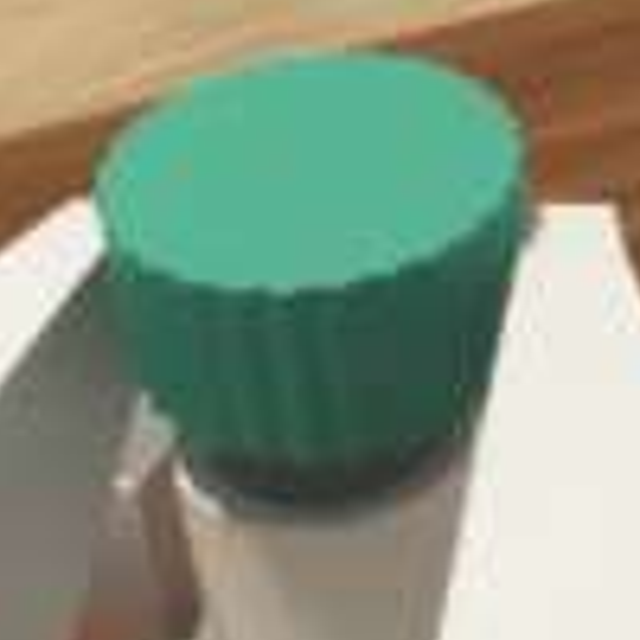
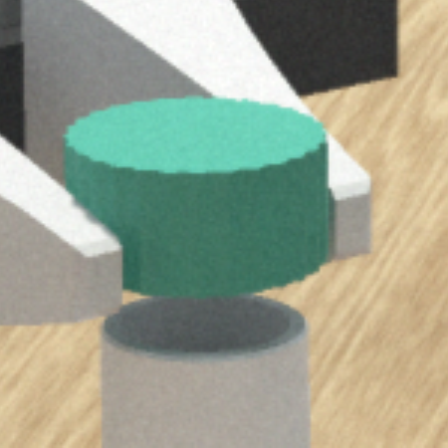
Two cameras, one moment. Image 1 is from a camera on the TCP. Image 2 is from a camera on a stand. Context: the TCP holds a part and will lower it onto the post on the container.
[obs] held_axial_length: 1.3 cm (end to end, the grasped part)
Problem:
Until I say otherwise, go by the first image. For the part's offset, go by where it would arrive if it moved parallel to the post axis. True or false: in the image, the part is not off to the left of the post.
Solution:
True
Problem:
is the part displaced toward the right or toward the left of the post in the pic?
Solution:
toward the right
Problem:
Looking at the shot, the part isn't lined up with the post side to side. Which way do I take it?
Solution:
Left
